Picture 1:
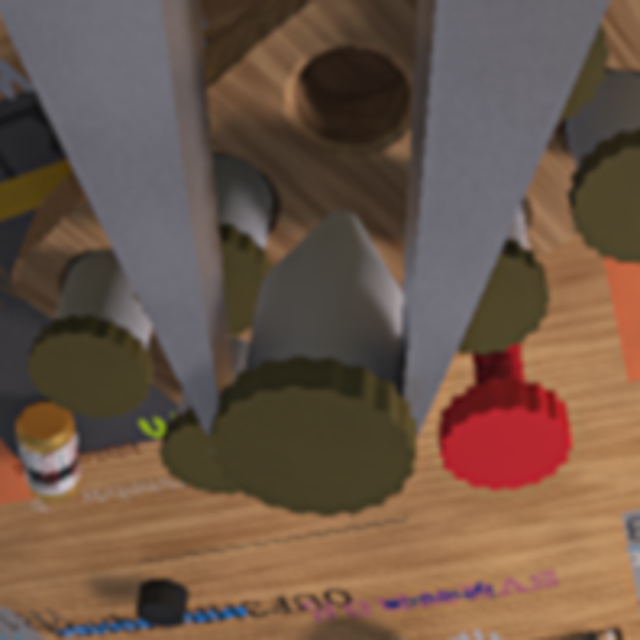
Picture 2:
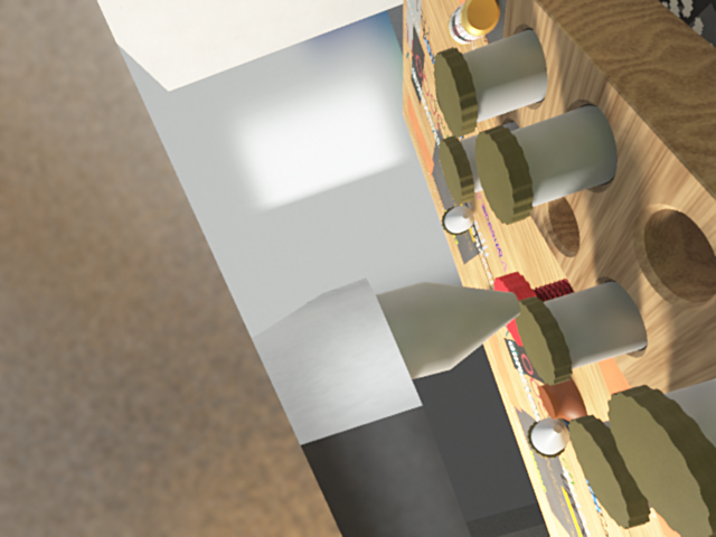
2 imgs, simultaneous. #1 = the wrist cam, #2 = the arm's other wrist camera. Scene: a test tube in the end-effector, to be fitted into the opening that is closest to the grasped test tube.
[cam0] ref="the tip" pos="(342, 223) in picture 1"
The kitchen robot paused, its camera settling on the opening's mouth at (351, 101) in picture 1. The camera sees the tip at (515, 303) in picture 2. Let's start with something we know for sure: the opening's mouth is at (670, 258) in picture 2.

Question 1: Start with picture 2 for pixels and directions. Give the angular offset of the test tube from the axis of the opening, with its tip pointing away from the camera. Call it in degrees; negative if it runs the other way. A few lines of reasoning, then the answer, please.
If it were straight, the test tube would be seen about 76° from end-on
It's seen about 74° from end-on
Its back end leans 76 - 74 = 2° nearer to the camera, so its tip points further from the camera
So: 2
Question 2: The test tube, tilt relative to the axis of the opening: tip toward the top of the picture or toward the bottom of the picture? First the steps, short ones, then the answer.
Tip at (515, 303)
30 mm back along its center line: (412, 330)
If it were straight, that would be at (413, 335)
The difference has a component of 4.4 px toward the top of the picture
At about 3.55 px/mm, that's 4.4 / 3.55 = 1.2 mm
Its back end leans asin(1.2 / 30) = 2° that way, so its tip points toward the bottom of the picture
So: down
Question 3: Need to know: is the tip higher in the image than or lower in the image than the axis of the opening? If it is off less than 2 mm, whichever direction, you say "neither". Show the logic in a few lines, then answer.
Tip at (515, 303), opening at (670, 258)
Gap along the axis ≈ 42.9 mm
Pushed straight in, it lands at (667, 255)
Its miss has a component of 3.2 px toward the top of the picture
Scale that way ≈ 3.76 px/mm
Offset = 3.2 / 3.76 = 0.9 mm
So: neither
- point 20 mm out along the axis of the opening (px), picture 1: (348, 151)
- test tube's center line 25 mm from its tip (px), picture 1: (330, 312)
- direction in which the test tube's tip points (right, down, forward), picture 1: [0.07, -0.74, 0.67]
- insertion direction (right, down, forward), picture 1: [0.02, -0.75, 0.66]
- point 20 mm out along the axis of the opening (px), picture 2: (598, 280)
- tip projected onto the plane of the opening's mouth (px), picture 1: (349, 105)
